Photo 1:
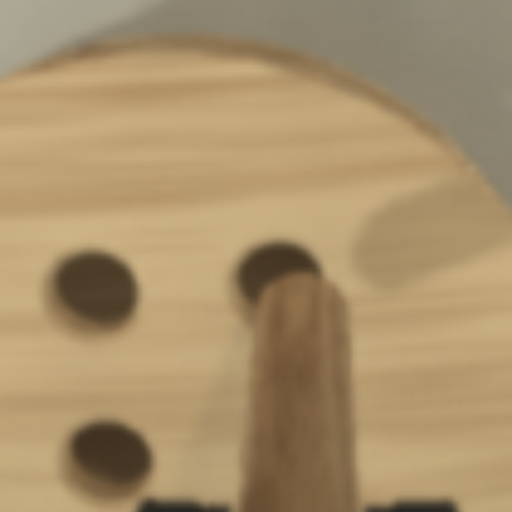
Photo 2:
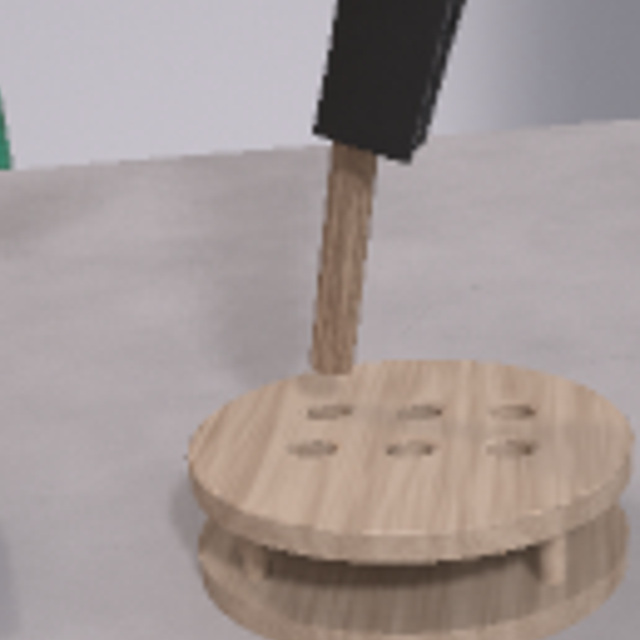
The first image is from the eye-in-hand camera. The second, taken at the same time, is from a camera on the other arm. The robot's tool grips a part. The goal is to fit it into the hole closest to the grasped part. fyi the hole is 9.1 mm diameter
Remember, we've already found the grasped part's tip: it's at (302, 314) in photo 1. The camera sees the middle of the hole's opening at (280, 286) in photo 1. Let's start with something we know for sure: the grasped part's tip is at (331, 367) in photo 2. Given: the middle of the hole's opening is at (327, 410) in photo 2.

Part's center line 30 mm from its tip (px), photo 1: (299, 465)
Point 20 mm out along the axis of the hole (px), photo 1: (278, 337)
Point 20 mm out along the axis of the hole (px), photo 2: (320, 312)
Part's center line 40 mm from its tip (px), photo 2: (353, 161)
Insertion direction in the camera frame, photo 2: [0.04, 0.86, 0.51]
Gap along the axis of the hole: 8.2 mm
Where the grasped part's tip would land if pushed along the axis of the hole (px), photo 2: (333, 406)
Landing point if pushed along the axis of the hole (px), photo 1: (301, 294)
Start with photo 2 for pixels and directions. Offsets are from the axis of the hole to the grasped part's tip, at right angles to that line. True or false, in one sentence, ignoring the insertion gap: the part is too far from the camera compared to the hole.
True, it is too far from the camera.
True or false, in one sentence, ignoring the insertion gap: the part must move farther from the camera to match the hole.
False, it must not move farther from the camera.
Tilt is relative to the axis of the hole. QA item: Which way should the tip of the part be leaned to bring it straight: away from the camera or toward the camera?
The tip should be leaned 3° toward the camera.
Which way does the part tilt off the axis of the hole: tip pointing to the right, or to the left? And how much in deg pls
Left, 9°
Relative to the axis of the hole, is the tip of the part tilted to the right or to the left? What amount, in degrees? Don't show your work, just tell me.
Left, 9°
